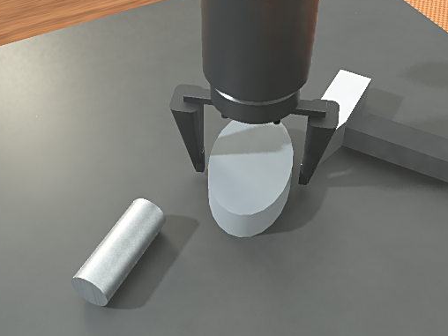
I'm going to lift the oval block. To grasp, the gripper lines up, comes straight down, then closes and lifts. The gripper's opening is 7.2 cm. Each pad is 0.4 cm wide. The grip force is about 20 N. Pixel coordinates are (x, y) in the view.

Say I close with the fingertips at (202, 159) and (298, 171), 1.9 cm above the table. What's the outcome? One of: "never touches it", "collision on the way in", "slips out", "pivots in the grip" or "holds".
holds
